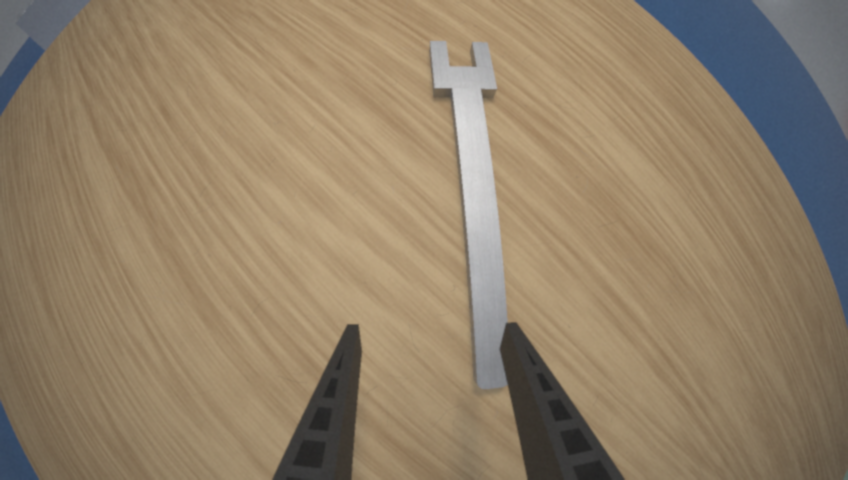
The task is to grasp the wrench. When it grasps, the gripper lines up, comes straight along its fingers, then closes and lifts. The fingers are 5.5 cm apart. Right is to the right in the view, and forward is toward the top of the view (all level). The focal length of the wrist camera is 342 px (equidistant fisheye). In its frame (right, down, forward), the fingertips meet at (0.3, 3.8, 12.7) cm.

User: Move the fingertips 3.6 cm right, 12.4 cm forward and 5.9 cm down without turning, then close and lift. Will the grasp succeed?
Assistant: Yes

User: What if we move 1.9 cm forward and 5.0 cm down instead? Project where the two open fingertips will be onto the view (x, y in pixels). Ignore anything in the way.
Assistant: (373, 293) and (476, 293)

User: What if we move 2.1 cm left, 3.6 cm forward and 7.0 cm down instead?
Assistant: (342, 265) and (434, 265)

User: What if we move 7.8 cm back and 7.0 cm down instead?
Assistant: (378, 449) and (468, 447)

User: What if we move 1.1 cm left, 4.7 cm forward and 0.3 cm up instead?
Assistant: (333, 215) and (474, 216)

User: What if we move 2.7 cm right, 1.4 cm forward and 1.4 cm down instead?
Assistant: (429, 302) and (550, 299)

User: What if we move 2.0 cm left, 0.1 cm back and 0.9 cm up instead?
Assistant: (304, 341) and (457, 343)

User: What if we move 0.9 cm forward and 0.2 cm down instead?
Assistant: (361, 314) and (500, 312)

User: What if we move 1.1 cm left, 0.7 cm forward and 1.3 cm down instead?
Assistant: (339, 317) and (469, 318)
